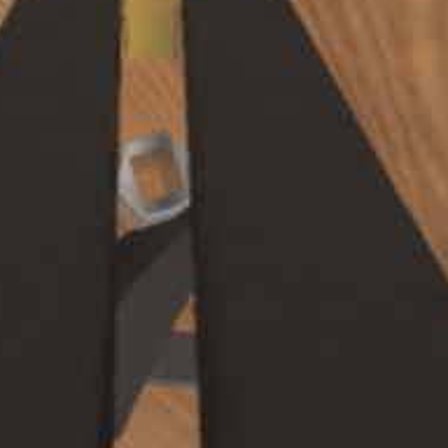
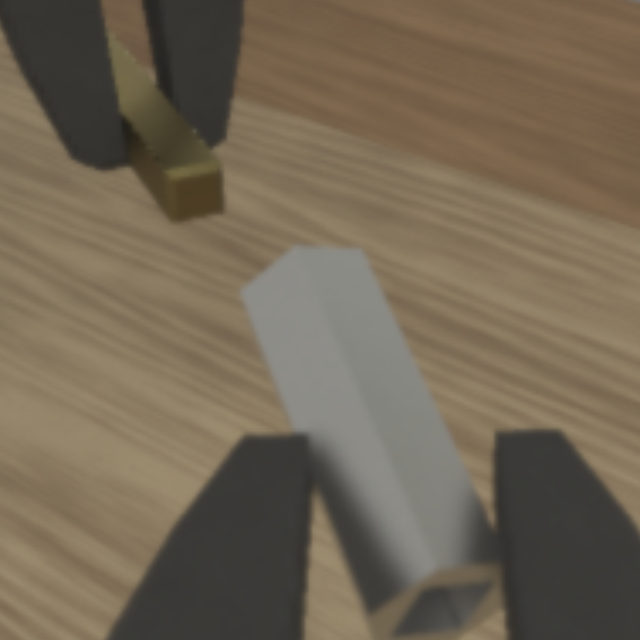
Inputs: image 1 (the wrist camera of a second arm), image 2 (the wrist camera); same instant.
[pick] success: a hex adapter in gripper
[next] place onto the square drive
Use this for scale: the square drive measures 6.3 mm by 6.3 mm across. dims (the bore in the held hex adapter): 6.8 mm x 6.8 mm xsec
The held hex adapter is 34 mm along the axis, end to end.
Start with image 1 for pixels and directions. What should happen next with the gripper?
Swing the hex adapter's tail end 3 deg to the right and 19 deg toward the viewer, pivoting on its leading end. Roll it 17 deg anticlockwise, as seen from its tail end. Shift the hex adapter 4.0 mm away from the viewer. Then push it straight on.
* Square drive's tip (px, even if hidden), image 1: (151, 40)
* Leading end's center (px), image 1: (156, 172)
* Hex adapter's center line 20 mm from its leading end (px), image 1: (149, 184)
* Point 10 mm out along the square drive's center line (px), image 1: (152, 79)
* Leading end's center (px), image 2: (305, 290)
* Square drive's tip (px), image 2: (197, 195)
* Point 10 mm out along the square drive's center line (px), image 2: (228, 234)
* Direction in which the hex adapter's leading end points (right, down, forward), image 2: [-0.36, -0.73, 0.58]
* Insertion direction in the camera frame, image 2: [-0.44, -0.48, 0.76]
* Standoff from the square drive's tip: 30.7 mm
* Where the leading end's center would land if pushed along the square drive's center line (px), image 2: (198, 160)
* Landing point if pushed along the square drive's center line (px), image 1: (155, 68)
